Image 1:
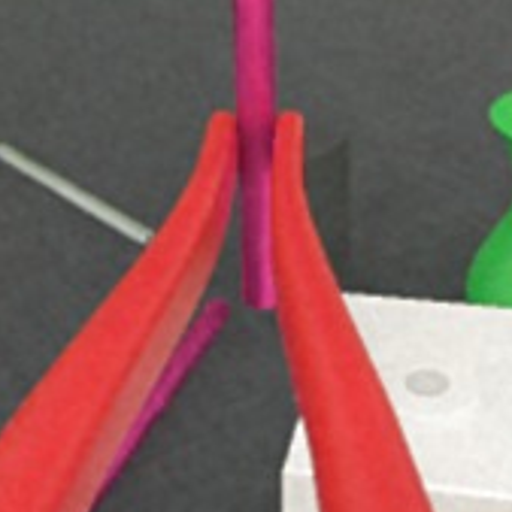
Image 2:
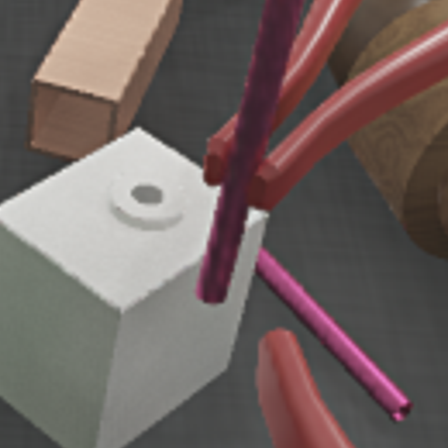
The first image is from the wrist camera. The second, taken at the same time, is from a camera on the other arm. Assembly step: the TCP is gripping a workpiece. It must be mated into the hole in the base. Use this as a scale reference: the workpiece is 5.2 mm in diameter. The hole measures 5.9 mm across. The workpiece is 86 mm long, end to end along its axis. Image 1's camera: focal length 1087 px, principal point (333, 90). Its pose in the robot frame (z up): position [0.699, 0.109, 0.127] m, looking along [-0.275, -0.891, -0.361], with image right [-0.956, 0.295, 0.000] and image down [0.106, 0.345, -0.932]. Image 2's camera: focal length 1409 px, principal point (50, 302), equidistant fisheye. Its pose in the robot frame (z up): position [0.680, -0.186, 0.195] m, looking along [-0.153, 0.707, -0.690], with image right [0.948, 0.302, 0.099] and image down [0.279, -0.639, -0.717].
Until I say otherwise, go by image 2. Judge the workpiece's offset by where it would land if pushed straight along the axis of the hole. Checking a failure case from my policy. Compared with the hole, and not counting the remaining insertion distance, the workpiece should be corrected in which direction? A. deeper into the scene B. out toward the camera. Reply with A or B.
A
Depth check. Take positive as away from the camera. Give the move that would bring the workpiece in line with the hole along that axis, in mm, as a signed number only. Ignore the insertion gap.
+24
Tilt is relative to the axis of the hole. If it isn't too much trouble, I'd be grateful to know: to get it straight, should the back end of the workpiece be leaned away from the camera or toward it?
Toward
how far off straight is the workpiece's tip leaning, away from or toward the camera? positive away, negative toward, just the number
-2°
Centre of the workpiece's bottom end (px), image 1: (261, 298)
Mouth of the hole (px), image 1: (426, 382)
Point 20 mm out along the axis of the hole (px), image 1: (431, 243)
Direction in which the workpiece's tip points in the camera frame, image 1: [0.00, 0.92, 0.40]
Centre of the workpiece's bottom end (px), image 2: (210, 293)
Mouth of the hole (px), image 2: (148, 194)
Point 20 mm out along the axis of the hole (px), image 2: (165, 101)
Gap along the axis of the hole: 2 mm
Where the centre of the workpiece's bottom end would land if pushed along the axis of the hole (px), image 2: (208, 302)
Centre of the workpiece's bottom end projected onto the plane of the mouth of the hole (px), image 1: (262, 310)
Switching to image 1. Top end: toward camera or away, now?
toward
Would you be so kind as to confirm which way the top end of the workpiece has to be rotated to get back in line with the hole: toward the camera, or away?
Away
